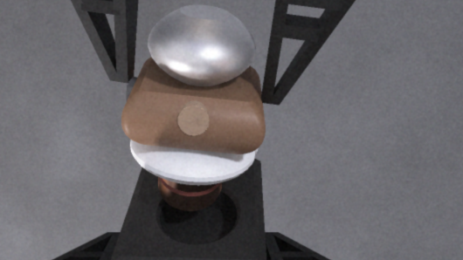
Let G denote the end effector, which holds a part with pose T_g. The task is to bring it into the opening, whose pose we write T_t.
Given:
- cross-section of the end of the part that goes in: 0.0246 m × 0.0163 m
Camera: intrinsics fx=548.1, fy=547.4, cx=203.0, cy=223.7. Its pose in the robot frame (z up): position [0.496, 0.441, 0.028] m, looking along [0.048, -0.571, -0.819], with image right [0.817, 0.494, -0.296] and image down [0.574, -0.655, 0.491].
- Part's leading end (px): (189, 186)
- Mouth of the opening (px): (198, 210)
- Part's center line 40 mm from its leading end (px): (203, 27)
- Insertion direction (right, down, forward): [0.01, 0.84, 0.55]
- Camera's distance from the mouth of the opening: 13.6 cm
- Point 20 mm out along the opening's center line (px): (197, 135)
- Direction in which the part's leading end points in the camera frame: [-0.09, 0.83, 0.55]
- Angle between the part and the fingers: 0.0°
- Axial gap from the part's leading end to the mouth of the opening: 2.2 mm
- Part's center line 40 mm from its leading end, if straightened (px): (185, 26)
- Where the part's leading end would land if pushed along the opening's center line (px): (189, 194)

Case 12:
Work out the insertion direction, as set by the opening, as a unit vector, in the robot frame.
[0.51, -0.86, -0.04]

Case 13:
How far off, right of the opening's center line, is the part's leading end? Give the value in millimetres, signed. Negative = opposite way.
-2.1

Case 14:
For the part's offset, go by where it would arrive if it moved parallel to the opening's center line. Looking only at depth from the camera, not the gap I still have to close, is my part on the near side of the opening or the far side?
It's on the far side.

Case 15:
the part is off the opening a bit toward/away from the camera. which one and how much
away, 8.3 mm

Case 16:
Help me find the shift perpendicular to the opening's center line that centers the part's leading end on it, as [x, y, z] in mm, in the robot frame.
[4.1, 2.1, 7.2]

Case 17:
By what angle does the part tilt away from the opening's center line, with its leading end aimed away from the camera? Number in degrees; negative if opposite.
0.7

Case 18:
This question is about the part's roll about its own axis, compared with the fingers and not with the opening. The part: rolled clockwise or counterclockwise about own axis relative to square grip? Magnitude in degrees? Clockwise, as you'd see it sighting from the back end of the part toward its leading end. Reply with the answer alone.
Counterclockwise, 6.7°

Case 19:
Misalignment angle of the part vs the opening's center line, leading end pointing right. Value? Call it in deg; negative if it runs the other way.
-5.6

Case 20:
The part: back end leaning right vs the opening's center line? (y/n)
Yes
